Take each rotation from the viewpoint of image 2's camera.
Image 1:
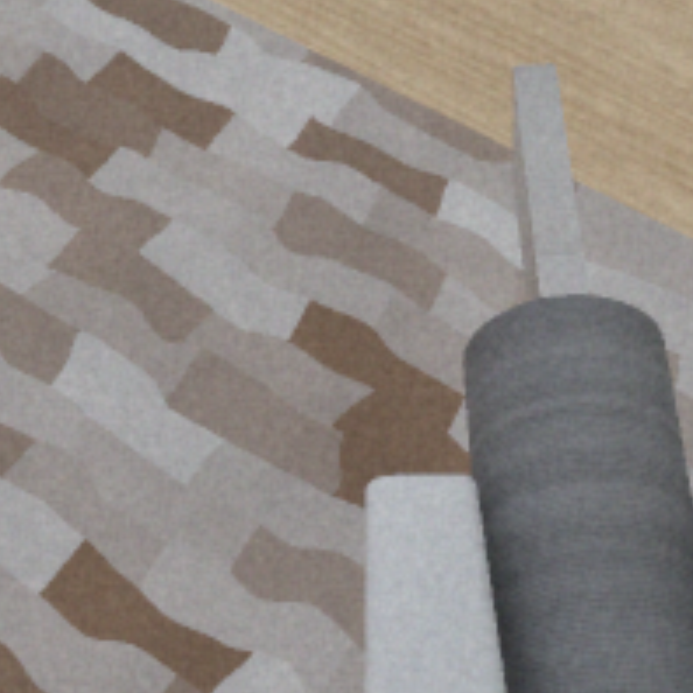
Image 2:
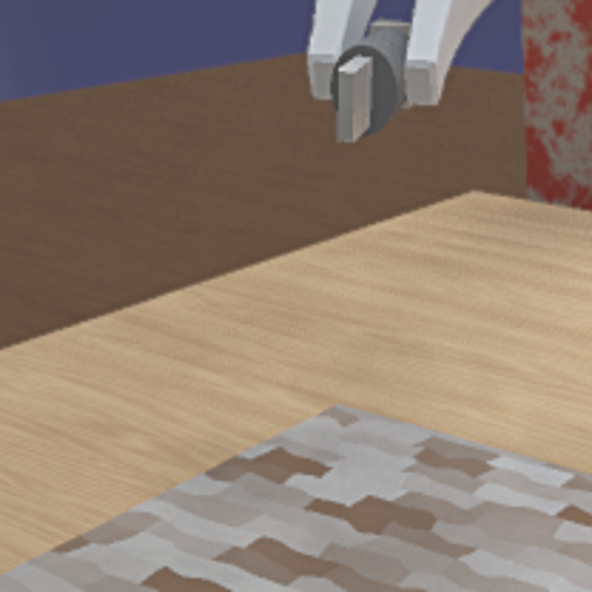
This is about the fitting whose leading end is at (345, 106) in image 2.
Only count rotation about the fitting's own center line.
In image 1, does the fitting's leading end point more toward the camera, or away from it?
away
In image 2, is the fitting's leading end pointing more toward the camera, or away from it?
toward
